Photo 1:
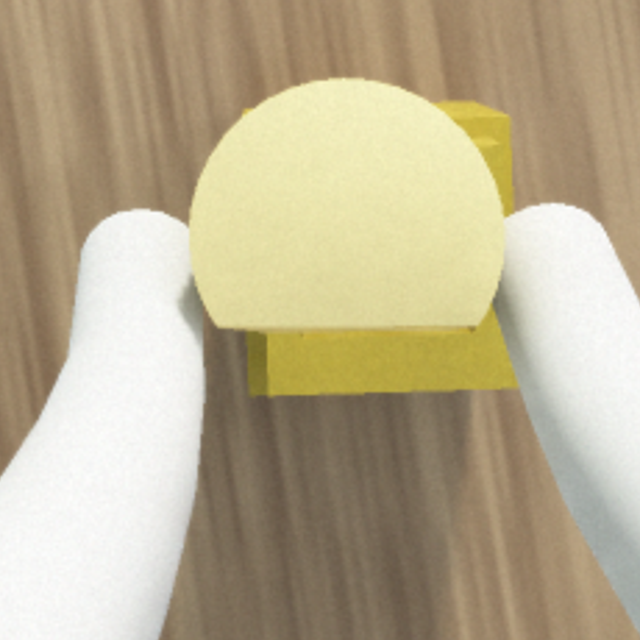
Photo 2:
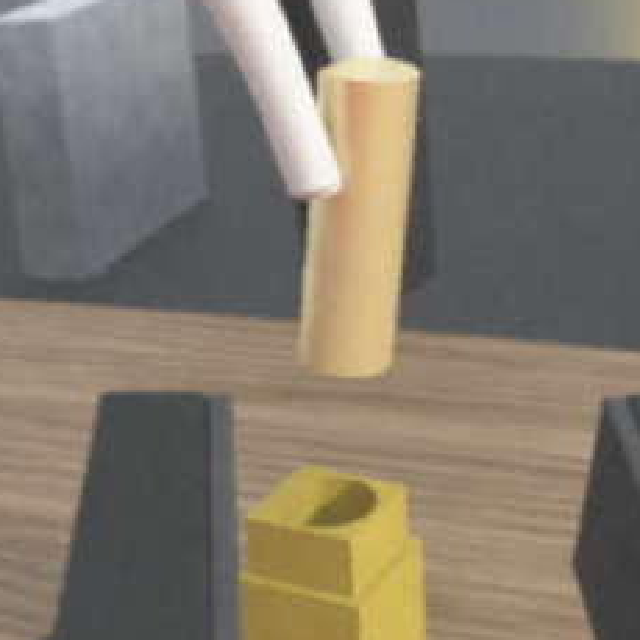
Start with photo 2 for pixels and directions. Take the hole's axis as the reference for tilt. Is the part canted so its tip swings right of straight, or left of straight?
Left
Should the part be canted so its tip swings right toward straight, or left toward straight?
Right
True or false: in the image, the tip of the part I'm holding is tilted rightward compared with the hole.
False
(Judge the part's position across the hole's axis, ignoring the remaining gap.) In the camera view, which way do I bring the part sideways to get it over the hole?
To the left
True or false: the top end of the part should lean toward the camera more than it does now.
False
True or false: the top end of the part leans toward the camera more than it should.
True
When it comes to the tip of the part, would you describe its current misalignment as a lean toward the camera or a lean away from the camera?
Away
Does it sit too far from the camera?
Yes.
